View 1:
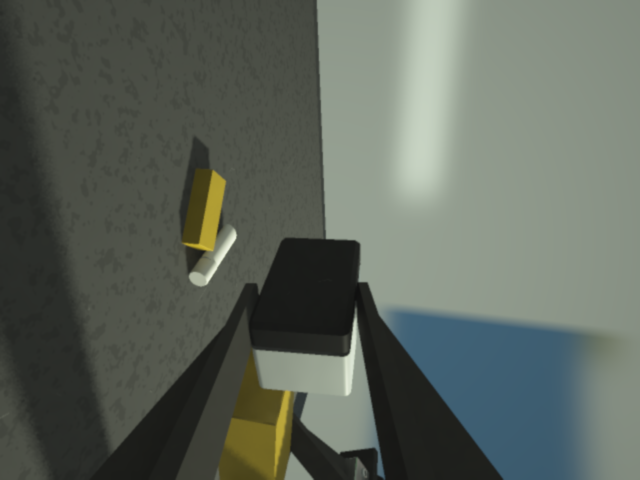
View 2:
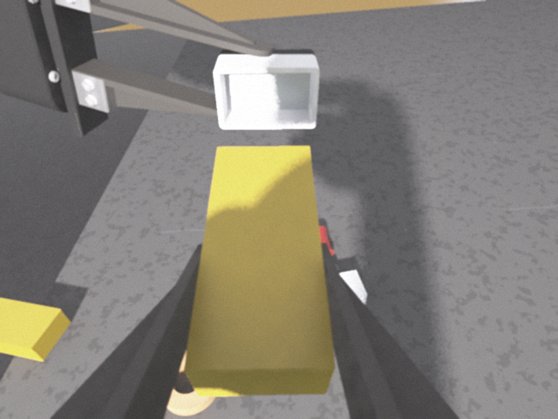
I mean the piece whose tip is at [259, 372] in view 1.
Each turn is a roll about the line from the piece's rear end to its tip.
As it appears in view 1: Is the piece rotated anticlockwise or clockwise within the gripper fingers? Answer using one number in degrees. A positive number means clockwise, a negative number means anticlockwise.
0

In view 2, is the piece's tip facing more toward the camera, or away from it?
Away
